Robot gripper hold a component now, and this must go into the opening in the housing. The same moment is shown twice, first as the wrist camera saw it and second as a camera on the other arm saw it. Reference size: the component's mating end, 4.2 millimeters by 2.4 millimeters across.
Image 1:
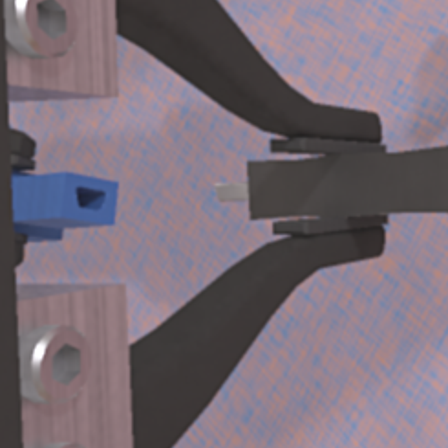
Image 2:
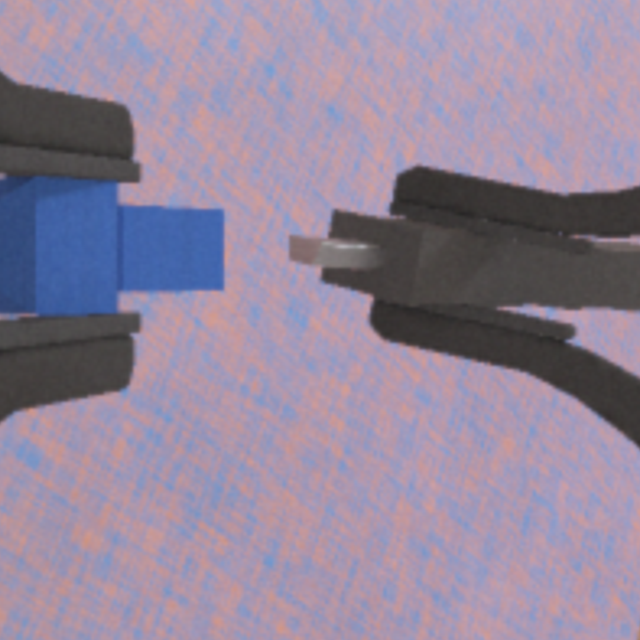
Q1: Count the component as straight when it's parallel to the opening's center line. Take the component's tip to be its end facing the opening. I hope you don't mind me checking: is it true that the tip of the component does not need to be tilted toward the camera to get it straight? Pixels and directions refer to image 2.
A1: No
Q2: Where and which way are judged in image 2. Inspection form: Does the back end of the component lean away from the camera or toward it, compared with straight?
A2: The back end leans 2° toward the camera.
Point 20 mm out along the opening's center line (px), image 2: [325, 253]
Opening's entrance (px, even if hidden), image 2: [183, 250]
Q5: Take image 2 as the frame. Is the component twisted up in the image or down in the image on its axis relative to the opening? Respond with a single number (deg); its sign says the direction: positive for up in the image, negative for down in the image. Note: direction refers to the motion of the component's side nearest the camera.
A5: -11
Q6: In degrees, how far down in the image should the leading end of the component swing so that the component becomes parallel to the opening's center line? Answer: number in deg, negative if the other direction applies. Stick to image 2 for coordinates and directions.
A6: 2
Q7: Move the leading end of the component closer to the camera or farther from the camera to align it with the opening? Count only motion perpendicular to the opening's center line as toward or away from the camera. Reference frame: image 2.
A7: Closer
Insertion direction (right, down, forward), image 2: [-0.46, -0.01, -0.89]
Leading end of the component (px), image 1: [227, 192]
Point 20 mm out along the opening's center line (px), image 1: [188, 190]
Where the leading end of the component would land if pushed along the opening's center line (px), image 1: [117, 202]
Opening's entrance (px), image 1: [90, 199]
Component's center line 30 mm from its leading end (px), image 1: [394, 183]
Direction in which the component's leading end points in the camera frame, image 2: [-0.50, -0.04, -0.87]
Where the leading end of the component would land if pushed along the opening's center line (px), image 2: [142, 247]
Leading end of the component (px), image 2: [302, 251]
